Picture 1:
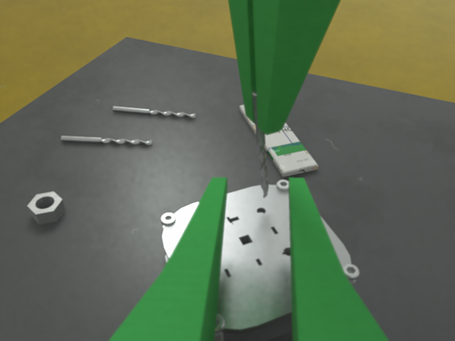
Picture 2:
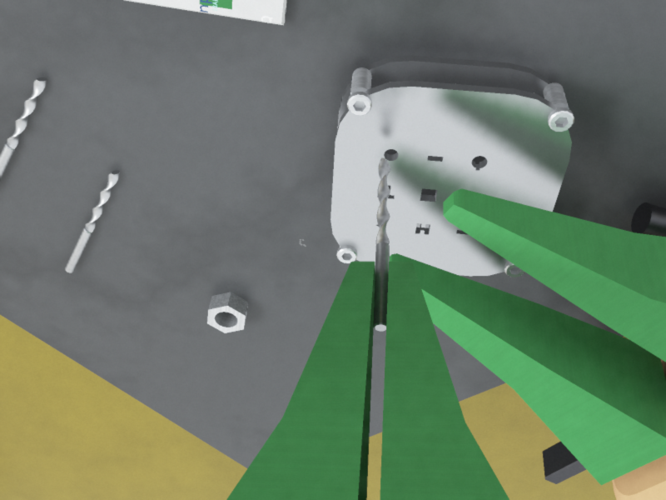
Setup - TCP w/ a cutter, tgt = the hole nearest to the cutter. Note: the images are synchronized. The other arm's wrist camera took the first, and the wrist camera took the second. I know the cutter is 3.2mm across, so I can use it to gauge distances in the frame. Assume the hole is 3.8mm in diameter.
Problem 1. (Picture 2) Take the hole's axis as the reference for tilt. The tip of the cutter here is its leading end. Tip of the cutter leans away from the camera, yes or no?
No
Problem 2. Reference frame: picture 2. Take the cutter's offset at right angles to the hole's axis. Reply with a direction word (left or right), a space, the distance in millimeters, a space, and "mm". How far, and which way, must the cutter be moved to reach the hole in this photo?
right 1.6 mm
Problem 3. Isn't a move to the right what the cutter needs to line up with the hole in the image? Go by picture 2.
Yes
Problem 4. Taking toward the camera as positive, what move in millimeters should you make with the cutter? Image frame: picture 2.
-2.5 mm
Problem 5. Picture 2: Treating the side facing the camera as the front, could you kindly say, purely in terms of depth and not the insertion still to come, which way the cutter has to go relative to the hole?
Toward the back
